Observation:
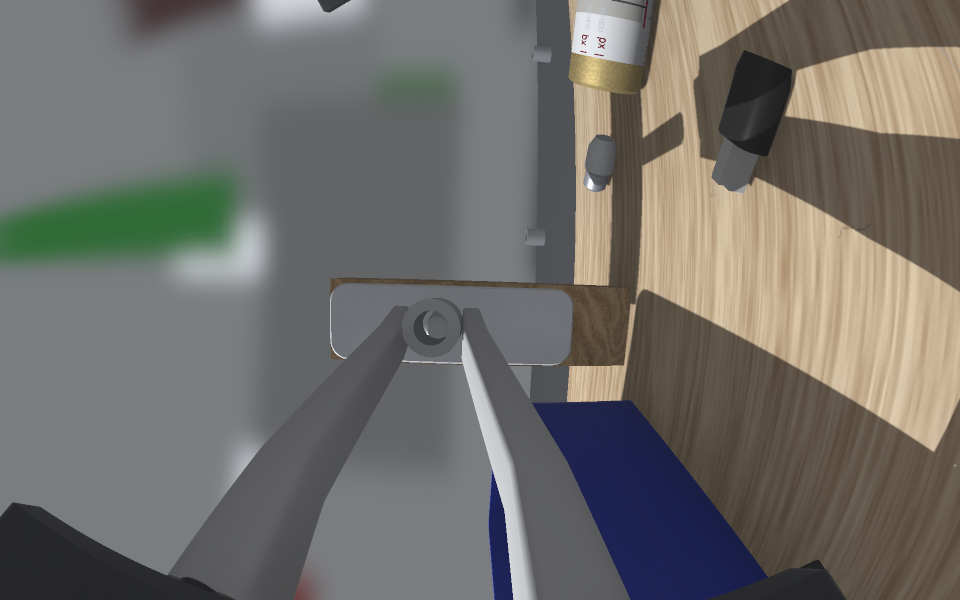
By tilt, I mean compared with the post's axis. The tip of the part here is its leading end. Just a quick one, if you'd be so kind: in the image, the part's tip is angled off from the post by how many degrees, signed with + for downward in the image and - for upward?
+3.5°

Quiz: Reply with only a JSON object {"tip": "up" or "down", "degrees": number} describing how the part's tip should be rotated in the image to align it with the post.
{"tip": "up", "degrees": 3.5}

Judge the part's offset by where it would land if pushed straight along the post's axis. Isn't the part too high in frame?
Yes

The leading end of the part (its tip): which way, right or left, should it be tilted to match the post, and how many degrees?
Left, 2.7°

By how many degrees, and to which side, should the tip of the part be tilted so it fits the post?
2.7° to the left

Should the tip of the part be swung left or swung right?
It should be swung left.

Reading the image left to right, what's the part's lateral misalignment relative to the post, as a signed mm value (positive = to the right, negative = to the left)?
+1.4 mm

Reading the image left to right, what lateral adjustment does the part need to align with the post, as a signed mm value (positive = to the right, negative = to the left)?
-1.4 mm
